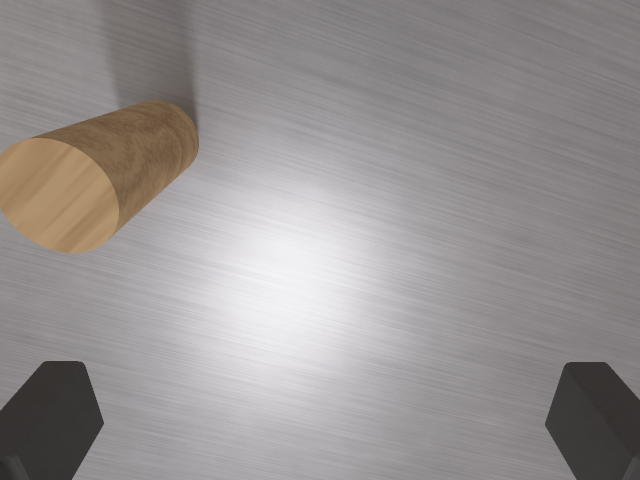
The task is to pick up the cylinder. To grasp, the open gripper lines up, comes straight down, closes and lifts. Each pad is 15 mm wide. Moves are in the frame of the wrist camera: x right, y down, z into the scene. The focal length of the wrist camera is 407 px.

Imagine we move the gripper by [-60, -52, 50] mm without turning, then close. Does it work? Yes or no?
Yes

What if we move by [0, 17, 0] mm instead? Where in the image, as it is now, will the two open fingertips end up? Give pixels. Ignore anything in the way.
[96, 476] and [552, 478]

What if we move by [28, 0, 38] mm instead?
[258, 346] and [574, 346]
